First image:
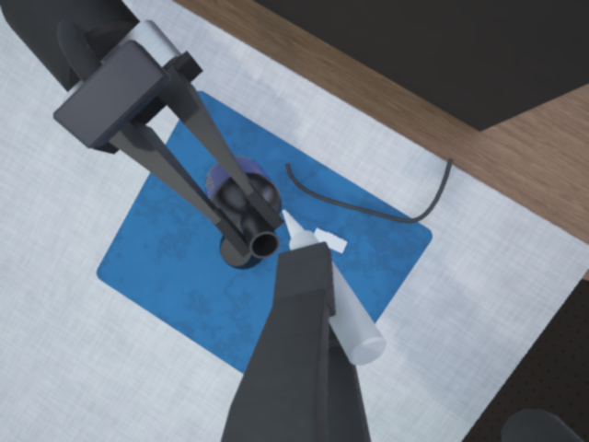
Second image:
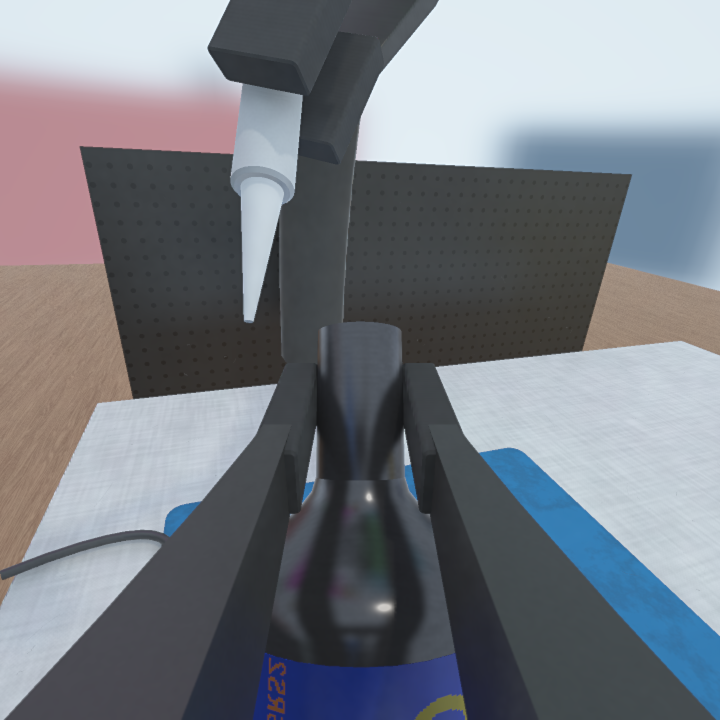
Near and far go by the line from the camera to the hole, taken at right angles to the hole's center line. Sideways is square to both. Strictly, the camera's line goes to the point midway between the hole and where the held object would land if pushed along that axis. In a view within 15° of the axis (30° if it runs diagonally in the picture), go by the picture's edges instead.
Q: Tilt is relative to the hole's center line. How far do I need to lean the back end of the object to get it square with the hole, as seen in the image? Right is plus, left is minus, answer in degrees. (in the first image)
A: 2°
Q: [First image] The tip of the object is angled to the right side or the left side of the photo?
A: It is angled to the right side.
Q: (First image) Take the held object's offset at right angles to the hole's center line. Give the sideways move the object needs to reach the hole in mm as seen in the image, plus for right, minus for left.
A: -23 mm
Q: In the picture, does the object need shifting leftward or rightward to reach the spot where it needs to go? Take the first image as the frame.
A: It needs shifting leftward.
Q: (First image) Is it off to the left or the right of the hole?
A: right
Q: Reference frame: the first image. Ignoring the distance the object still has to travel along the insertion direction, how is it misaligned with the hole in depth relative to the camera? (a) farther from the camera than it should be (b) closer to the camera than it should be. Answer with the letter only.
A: b
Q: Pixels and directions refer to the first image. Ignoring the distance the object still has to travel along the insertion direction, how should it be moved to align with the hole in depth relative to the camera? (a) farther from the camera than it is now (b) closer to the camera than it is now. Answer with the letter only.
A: a
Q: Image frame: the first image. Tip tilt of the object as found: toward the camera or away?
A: As found, the tip is tilted 3° toward the camera.
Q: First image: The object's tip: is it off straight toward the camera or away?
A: Toward, by 3°.
